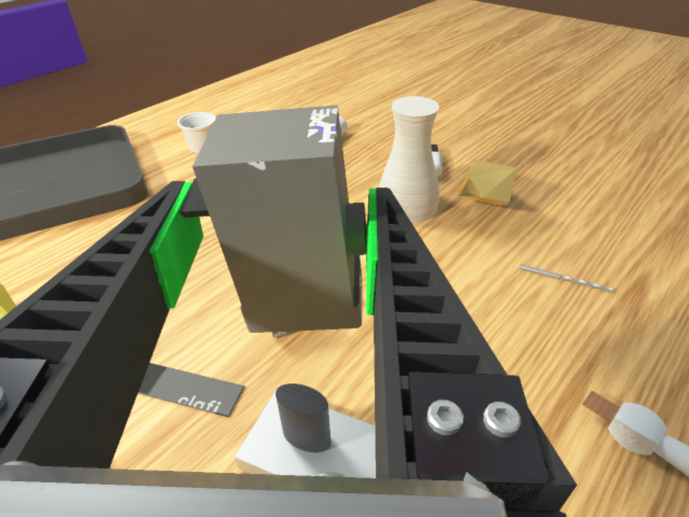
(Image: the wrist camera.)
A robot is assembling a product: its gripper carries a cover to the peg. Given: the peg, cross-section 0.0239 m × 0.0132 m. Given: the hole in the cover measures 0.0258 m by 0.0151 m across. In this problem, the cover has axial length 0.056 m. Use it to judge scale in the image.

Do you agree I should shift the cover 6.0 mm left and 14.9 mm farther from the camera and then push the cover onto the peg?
No. Tilt the cover's rear end 4.7° right, pivoting on its lower end. Turn it 21.5° clockwise, as seen from its rear end. Then make that move, and push it straight on.

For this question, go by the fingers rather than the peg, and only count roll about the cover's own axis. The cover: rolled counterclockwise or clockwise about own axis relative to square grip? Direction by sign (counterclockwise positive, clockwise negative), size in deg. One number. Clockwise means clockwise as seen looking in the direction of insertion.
0.1
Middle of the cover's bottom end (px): [307, 302]
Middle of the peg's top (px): [301, 398]
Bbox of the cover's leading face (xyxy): [247, 273, 362, 333]
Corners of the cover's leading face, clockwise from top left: [259, 279], [362, 273], [362, 328], [247, 333]
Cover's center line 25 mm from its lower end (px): [293, 238]
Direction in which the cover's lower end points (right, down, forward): [0.10, 0.74, 0.66]
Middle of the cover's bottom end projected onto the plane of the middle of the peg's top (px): [320, 428]
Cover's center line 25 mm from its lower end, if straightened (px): [300, 236]
